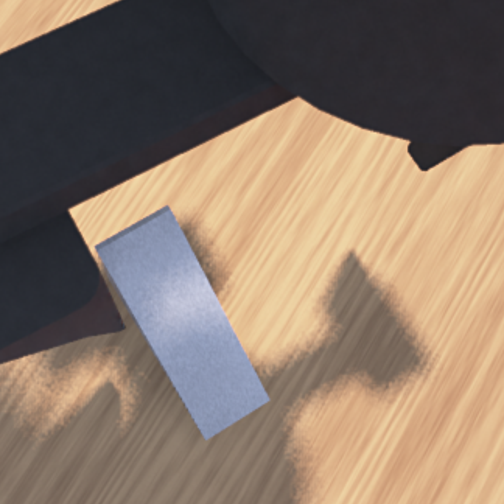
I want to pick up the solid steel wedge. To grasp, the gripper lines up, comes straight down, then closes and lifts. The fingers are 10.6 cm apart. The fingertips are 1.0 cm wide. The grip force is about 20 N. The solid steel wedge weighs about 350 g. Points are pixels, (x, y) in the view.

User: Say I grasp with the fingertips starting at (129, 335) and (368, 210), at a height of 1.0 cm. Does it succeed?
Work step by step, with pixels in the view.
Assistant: Way in: clear.
The fingers overlap it by 1.7 cm from their tips.
Width at the pads: 2.8 cm
Once gripped, the pads press on it head-on.
Weight: about 350 g
Center of mass: (172, 308), 0.1 cm horizontally from the middle of where it's gripped
The pads can hold that.
Answer: Yes.
